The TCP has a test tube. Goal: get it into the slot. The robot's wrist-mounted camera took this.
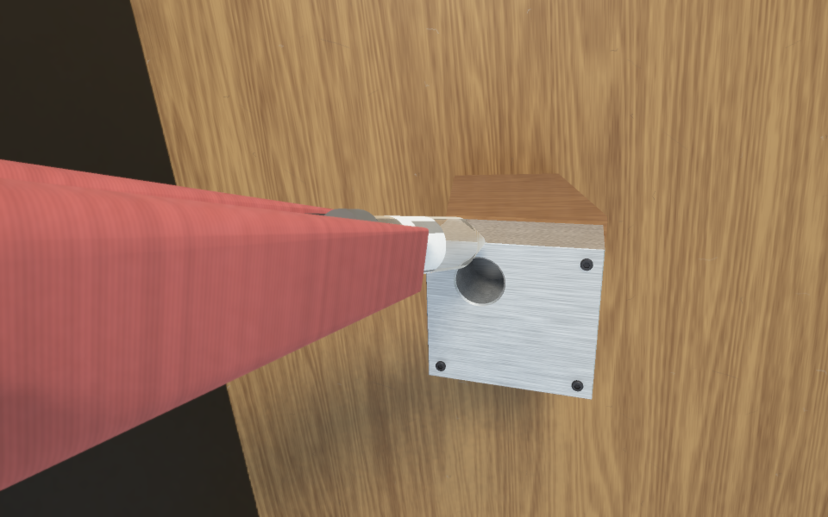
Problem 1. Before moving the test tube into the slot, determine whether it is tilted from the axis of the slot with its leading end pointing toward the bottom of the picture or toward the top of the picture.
Down
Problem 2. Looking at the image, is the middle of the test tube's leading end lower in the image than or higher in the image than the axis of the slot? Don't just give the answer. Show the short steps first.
Leading end at (479, 241), slot at (479, 281)
Gap along the axis ≈ 11.6 mm
Pushed straight in, it lands at (486, 233)
Its miss has a component of 49.4 px toward the top of the picture
Scale that way ≈ 2.56 px/mm
Offset = 49.4 / 2.56 = 19.3 mm
Answer: Higher
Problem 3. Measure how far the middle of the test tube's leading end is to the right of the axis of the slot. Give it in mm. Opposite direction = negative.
1.8
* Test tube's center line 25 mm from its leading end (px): (436, 244)
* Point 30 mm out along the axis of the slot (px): (459, 313)
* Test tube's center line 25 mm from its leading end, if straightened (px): (462, 264)
